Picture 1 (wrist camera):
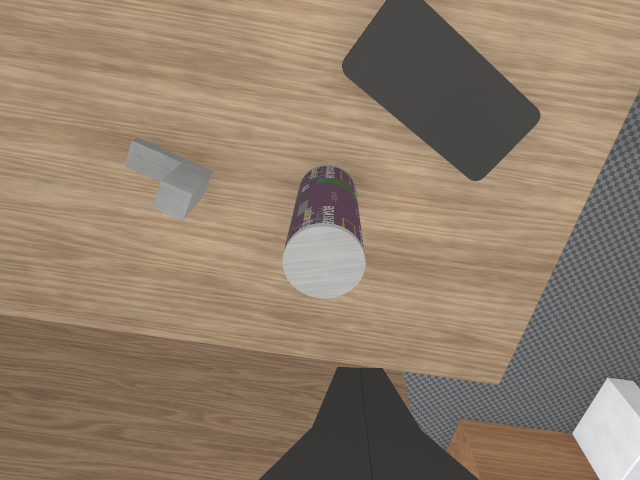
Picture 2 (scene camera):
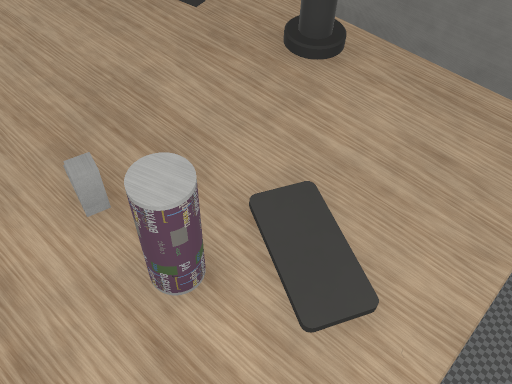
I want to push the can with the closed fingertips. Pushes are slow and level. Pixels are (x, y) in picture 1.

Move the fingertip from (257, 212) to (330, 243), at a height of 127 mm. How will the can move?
It starts to tip over.
